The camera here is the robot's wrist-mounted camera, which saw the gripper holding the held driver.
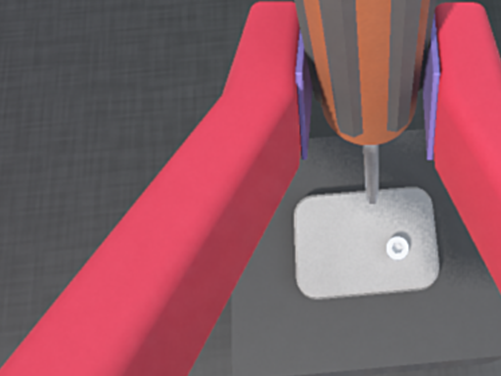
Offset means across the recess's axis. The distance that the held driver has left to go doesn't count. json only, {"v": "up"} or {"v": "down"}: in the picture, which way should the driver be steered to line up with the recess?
{"v": "down"}

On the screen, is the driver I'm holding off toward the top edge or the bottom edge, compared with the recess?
top
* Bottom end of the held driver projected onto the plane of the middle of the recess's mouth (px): (370, 240)
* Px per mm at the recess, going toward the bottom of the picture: 3.1

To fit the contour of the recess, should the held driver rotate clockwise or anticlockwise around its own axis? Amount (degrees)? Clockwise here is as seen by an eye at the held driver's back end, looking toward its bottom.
Hard to tell from this view: probably between 2° clockwise and 31° anticlockwise. I'd look again from closer, or from another side.
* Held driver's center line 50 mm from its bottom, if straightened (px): (373, 149)
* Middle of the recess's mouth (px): (397, 248)

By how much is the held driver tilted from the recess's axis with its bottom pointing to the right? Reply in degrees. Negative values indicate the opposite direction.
1
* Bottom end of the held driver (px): (372, 198)

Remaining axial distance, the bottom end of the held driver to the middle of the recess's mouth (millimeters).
Hard to tell when looking along the axis: probably 49 to 80 mm. A look from the side would settle it.
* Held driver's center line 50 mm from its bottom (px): (370, 149)
